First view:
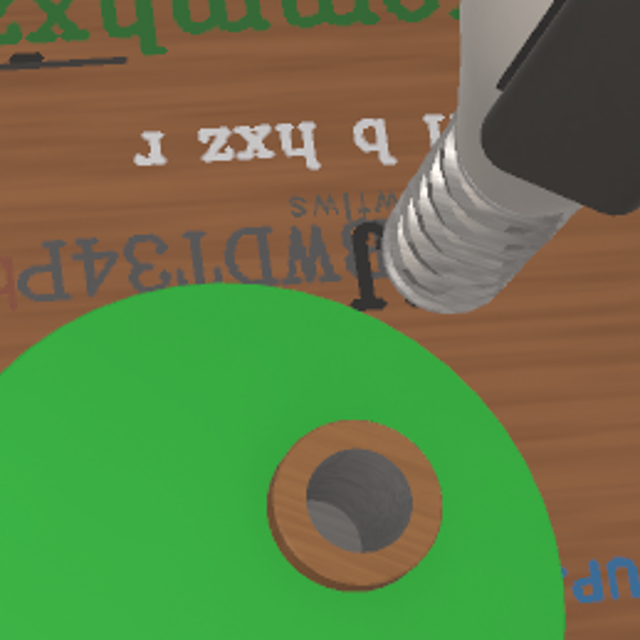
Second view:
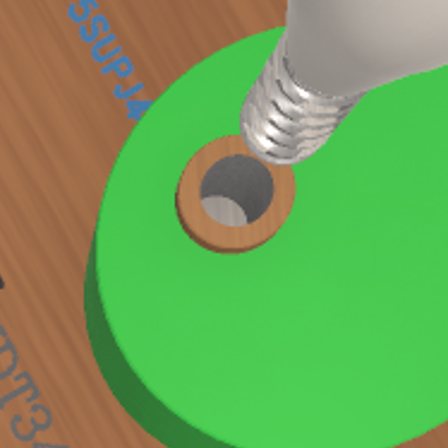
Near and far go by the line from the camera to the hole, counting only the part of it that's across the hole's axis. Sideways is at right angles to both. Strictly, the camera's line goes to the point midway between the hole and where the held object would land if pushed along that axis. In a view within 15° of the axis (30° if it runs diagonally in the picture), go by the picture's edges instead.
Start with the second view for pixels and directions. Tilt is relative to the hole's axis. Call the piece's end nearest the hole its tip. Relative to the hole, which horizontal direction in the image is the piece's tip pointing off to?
Left

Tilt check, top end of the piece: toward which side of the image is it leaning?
Right

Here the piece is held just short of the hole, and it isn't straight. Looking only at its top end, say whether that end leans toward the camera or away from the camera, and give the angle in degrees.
Away from the camera, 3°

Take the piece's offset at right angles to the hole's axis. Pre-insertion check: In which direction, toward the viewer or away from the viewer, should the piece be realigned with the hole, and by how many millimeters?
Away from the viewer, 13.7 mm

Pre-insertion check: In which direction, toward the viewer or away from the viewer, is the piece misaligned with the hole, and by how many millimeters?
Toward the viewer, 13.7 mm
